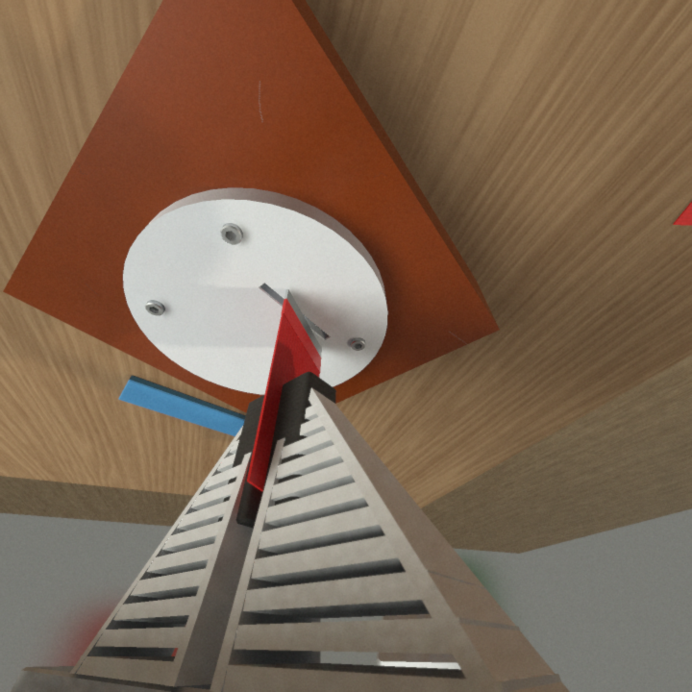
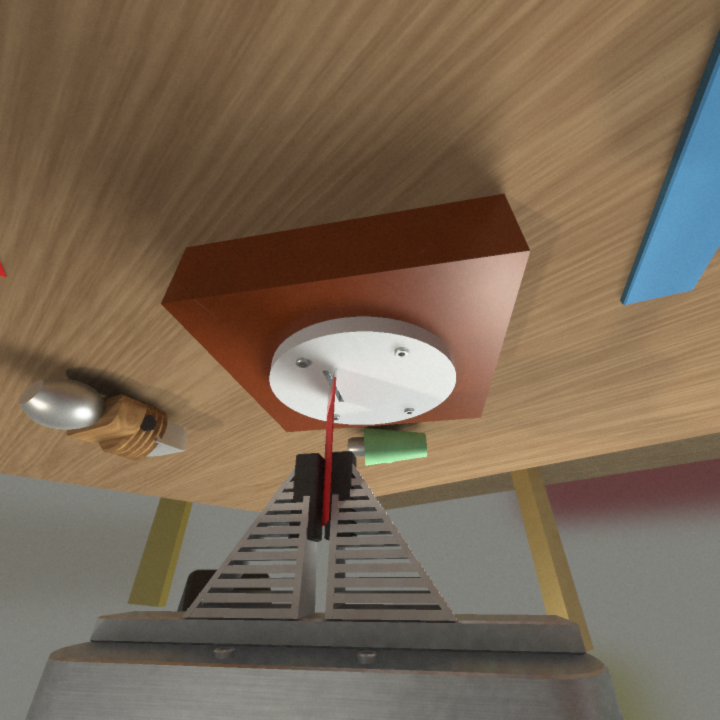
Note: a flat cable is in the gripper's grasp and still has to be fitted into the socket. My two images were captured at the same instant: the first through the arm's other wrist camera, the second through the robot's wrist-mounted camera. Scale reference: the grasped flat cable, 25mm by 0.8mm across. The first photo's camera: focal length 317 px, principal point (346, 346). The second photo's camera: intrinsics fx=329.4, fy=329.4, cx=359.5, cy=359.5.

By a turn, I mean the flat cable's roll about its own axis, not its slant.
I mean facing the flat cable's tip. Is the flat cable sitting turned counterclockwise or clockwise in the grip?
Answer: Counterclockwise
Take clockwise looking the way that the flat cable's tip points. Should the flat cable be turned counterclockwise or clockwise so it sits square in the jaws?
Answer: Counterclockwise
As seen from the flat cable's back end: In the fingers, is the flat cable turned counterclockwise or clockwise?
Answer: Clockwise
